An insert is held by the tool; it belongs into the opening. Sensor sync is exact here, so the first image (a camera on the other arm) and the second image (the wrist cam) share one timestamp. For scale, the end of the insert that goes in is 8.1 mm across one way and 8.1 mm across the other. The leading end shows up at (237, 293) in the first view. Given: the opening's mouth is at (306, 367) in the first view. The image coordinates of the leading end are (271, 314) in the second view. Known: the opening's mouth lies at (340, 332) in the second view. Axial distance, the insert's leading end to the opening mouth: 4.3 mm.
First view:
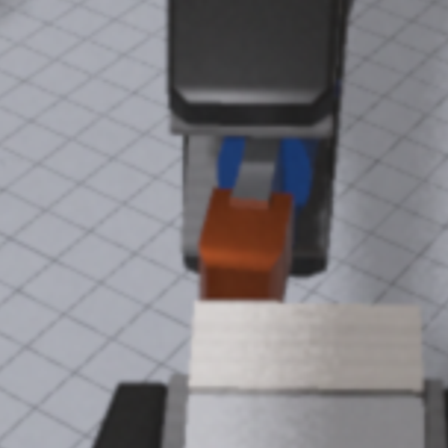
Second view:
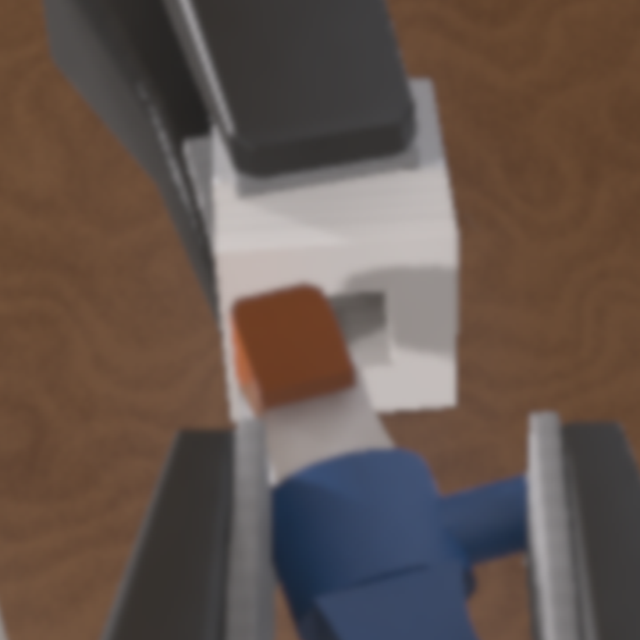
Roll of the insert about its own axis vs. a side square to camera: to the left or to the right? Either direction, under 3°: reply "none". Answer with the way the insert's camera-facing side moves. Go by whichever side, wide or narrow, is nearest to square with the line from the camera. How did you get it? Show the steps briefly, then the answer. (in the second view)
Across its leading end, its midline runs from (237, 322) to (305, 305)
Square to the camera, that would run from (238, 326) to (304, 301)
So it's rolled about 12° to the right
Final answer: Right
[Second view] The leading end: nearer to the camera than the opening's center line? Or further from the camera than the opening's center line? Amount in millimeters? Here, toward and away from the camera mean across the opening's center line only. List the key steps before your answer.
The second view: leading end at (271, 314), opening at (340, 332)
The first view: leading end at (237, 293), opening at (306, 367)
Let g be the gap along the axis, d the offset away from the second view's camera, and s the offset to the right in the second view
s ≈ -5.9 mm
In the second view it looks -2.1 mm out along the axis: 0.69 g + 0.73 d + 0.02 s = -2.1
In the first view it looks -6.8 mm across the axis (right is positive): 1.0 d - 0.01 s = -6.8
Solving: g = 4.4 mm, d = -6.9 mm
Final answer: Nearer, 6.9 mm
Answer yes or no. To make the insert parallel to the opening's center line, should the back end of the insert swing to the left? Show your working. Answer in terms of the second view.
Leading end at (271, 314)
30 mm back along its center line: (382, 594)
If it were straight, that would be at (288, 587)
The difference has a component of 92.6 px to the right
At about 13.33 px/mm, that's 92.6 / 13.33 = 6.9 mm
Its back end leans asin(6.9 / 30) = 13° that way, so its leading end points to the left
Final answer: Yes
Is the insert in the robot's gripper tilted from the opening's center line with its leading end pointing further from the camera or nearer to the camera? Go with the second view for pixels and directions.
Nearer
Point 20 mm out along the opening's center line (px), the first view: (309, 209)
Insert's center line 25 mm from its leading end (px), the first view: (269, 148)
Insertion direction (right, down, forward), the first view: [-0.01, 0.79, -0.62]
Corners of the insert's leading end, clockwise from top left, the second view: (235, 298), (304, 281), (306, 329), (238, 345)
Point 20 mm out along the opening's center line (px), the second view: (356, 499)
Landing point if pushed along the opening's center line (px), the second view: (269, 280)
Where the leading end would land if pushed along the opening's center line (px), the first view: (235, 330)
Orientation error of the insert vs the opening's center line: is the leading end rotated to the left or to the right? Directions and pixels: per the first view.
Left
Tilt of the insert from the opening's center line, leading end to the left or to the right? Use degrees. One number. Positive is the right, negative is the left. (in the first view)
-6
